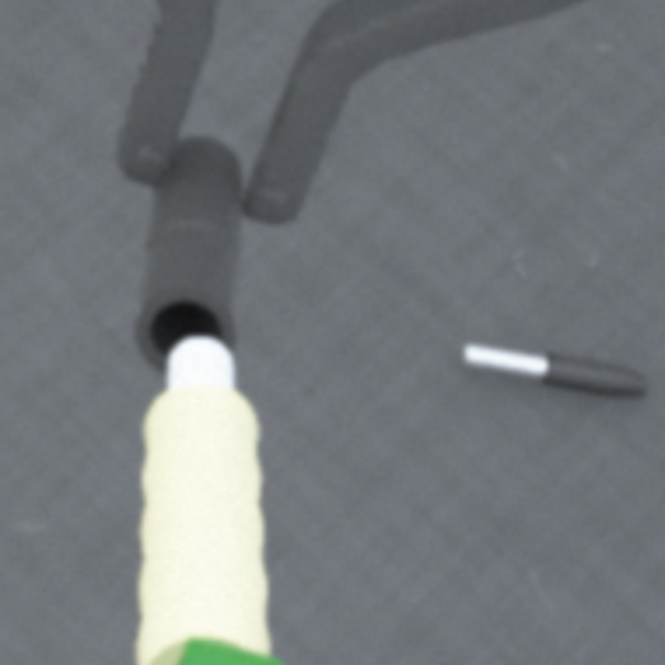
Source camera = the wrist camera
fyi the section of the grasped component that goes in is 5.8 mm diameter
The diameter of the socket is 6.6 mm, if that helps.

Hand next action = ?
Swing the grasped component's rear end 2° left, pivoting on its leading end. Move the grasped component 1.6 mm left and 1.8 mm closer to the camera. Then guide it straight in.
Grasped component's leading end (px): [200, 365]
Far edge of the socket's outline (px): [183, 365]
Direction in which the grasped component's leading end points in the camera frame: [-0.04, -0.57, 0.82]
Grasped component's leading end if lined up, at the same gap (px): [184, 347]
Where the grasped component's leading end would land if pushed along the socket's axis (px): [201, 352]
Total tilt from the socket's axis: 2°
